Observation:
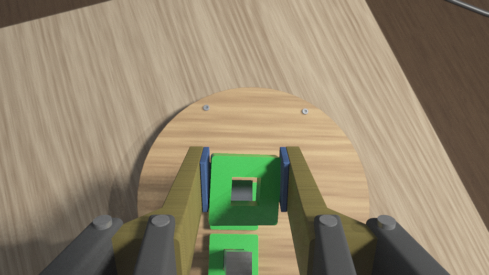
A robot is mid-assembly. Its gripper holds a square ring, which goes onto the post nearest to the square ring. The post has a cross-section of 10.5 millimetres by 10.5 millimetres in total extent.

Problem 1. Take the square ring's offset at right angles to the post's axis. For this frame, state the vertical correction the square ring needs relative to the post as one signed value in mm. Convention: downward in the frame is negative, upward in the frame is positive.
-0.8 mm
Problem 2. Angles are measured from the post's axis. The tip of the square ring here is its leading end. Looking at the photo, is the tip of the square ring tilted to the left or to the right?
To the left.
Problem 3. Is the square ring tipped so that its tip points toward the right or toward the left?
Its tip points toward the left.
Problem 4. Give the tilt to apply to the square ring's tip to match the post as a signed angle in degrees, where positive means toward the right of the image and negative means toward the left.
+6°
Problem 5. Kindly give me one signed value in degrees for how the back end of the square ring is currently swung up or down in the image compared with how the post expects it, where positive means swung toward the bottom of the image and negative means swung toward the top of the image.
+23°
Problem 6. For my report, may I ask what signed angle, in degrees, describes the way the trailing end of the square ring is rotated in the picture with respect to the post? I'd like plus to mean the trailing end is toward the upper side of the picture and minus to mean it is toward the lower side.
-23°
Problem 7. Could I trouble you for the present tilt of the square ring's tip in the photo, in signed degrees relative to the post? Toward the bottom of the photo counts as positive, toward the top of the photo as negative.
-23°
